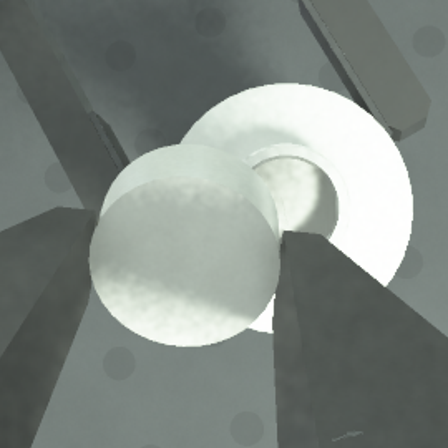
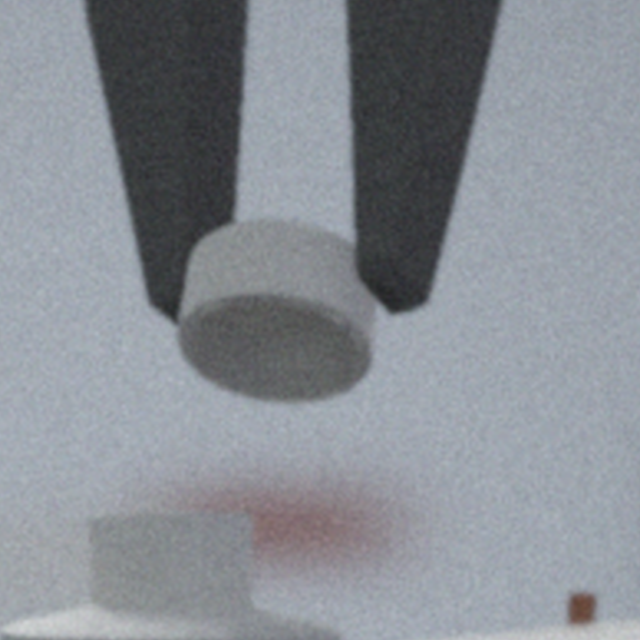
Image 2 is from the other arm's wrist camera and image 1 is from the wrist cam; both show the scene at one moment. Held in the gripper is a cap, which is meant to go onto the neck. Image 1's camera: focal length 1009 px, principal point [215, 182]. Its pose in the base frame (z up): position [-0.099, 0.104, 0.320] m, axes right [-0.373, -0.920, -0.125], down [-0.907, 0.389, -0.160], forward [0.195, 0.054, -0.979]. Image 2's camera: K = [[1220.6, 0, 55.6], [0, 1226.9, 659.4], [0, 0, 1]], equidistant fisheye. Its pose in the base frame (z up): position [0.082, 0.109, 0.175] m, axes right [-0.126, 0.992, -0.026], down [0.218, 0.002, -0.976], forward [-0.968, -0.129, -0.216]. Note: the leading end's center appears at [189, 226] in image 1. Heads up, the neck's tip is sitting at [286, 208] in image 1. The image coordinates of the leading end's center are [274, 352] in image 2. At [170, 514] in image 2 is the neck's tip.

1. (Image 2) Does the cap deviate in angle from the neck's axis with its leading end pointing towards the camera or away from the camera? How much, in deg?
24 deg towards

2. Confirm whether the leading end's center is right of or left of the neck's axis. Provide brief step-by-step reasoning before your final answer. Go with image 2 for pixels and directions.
Leading end at [274, 352], neck at [170, 514]
Gap along the axis ≈ 20.5 mm
Pushed straight on, it lands at [277, 513]
Its miss has a component of 106.3 px right
Scale that way ≈ 7.82 px/mm
Offset = 106.3 / 7.82 = 13.6 mm
So: right

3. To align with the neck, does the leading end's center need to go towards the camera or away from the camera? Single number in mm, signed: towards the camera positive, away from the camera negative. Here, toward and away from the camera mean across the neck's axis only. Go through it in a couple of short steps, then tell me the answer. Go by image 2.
Leading end at [274, 352], neck at [170, 514]
Gap along the axis ≈ 20.5 mm
Pushed straight on, it lands at [277, 513]
Its miss has a component of 0.9 px towards the camera
Scale that way ≈ 0.34 px/mm
Offset = 0.9 / 0.34 = 2.6 mm
So: -2.6

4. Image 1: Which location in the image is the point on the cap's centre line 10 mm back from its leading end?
[185, 258]

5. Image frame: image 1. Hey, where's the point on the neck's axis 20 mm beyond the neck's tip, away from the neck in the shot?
[285, 207]

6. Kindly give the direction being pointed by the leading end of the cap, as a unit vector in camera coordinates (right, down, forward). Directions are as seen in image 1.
[0.04, -0.40, 0.92]

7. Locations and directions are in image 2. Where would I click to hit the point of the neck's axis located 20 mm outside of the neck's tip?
[169, 360]

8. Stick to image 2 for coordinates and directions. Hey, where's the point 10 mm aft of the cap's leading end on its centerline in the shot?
[281, 290]

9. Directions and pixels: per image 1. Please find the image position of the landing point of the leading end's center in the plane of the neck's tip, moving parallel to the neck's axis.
[202, 224]
